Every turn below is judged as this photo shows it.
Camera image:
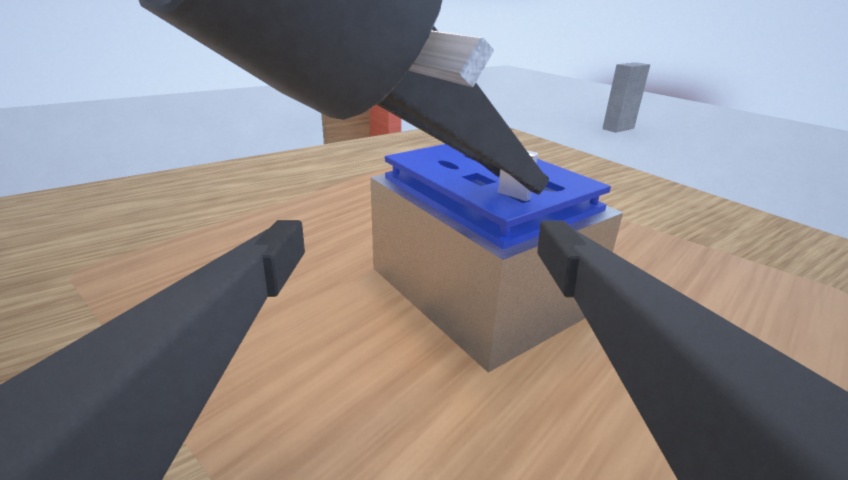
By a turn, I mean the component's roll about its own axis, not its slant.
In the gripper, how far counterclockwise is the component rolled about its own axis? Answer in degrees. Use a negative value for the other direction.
17
